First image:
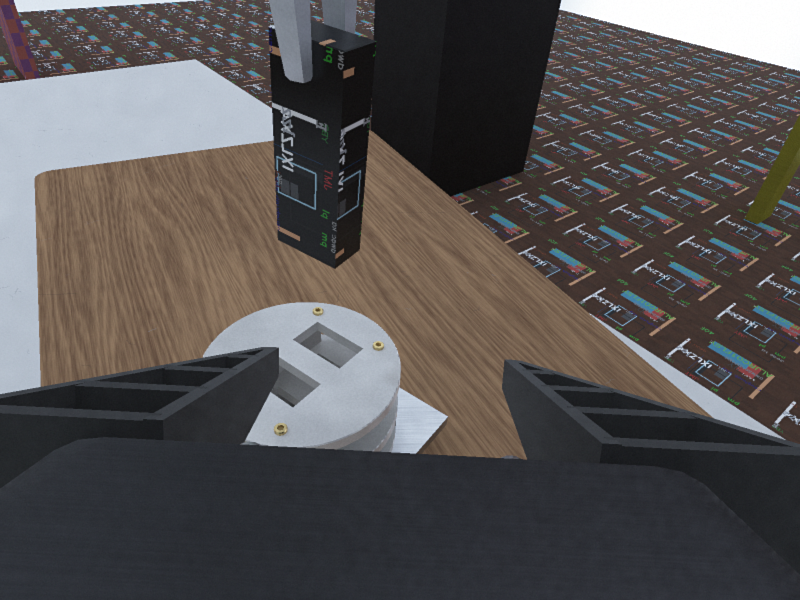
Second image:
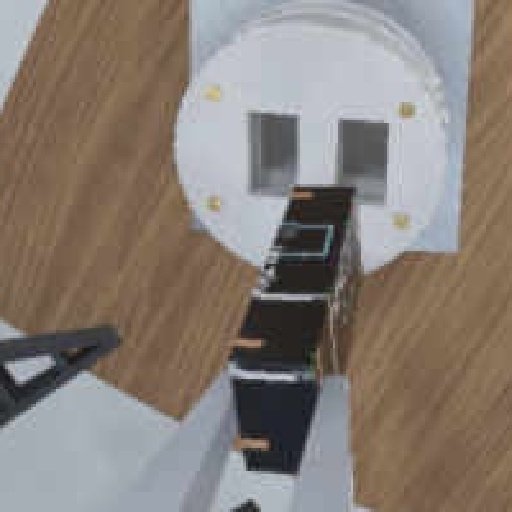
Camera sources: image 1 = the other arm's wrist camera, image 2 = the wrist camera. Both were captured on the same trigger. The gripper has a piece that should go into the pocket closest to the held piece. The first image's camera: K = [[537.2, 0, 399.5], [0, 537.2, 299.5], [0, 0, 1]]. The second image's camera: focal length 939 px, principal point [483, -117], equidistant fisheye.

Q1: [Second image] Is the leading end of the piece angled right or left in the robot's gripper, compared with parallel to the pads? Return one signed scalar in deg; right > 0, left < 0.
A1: 1
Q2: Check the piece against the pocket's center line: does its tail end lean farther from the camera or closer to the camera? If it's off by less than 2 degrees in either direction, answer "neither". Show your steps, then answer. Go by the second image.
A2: If it were straight, the piece would be seen about 26° from end-on
It's seen about 30° from end-on
Its tail end leans 30 - 26 = 4° farther from the camera, so its leading end points closer to the camera
Final answer: farther
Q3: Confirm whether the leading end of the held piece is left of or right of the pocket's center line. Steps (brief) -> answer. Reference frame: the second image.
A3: Leading end at [329, 233], pocket at [361, 163]
Gap along the axis ≈ 52.6 mm
Pushed straight in, it lands at [350, 161]
Its miss has a component of 10.3 px left
Scale that way ≈ 3.34 px/mm
Offset = 10.3 / 3.34 = 3.1 mm
Final answer: left
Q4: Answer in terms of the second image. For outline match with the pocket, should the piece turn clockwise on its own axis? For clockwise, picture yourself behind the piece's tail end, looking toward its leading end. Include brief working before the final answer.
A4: Across its leading end, its midline runs from [299, 232] to [359, 233]
Matched to the pocket, that would run from [299, 230] to [359, 235]
So it's rolled about 4° counterclockwise
Final answer: yes
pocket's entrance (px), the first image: [327, 344]
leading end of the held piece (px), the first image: [318, 245]
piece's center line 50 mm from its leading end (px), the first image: [321, 115]
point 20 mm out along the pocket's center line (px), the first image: [327, 309]
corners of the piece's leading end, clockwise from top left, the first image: [277, 240], [304, 223], [359, 250], [334, 269]
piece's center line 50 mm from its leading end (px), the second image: [298, 347]
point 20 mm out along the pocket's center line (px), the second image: [354, 187]
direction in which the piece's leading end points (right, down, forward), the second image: [-0.02, -0.12, 0.99]
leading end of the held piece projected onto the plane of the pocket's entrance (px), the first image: [322, 347]
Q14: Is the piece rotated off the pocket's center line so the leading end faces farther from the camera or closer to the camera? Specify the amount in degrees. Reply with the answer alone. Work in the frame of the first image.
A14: farther, 3 degrees
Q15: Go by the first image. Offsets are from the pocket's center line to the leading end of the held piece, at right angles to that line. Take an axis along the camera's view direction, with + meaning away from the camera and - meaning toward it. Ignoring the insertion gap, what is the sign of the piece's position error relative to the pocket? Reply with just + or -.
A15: -
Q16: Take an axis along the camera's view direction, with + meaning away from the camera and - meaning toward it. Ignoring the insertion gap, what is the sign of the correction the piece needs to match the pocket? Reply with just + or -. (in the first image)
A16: +
